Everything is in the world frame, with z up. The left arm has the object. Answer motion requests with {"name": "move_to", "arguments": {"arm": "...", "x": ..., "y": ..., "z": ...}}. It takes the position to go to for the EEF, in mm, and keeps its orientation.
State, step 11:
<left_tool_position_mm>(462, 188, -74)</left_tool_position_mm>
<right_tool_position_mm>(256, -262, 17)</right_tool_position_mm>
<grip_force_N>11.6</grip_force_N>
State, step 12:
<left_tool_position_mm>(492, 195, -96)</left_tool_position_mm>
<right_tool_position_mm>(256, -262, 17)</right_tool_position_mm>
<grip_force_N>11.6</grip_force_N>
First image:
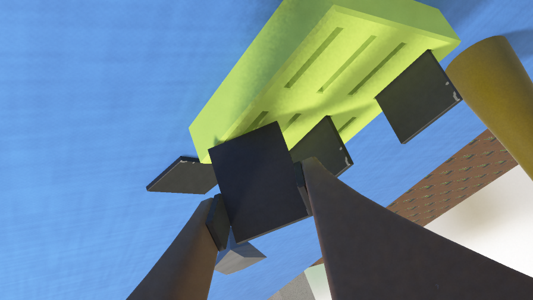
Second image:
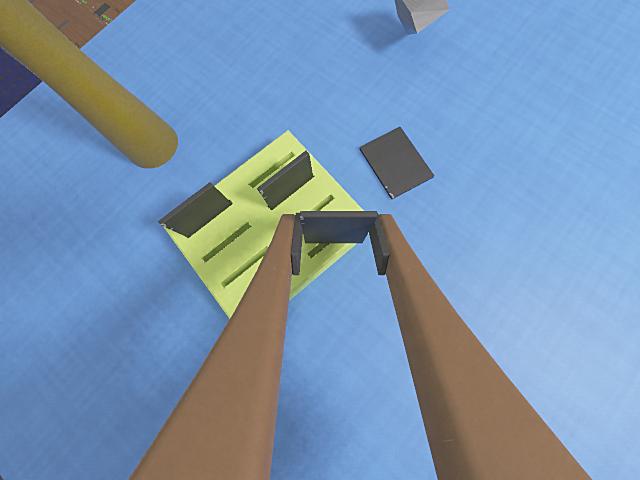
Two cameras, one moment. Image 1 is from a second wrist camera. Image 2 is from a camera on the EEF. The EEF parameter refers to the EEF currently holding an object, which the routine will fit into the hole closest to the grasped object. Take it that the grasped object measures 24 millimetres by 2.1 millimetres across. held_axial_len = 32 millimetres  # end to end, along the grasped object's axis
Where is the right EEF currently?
(256, -262, 17)
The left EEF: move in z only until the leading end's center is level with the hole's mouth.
{"name": "move_to", "arguments": {"arm": "left", "x": 492, "y": 195, "z": -97}}
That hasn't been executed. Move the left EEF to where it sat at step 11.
{"name": "move_to", "arguments": {"arm": "left", "x": 462, "y": 188, "z": -74}}
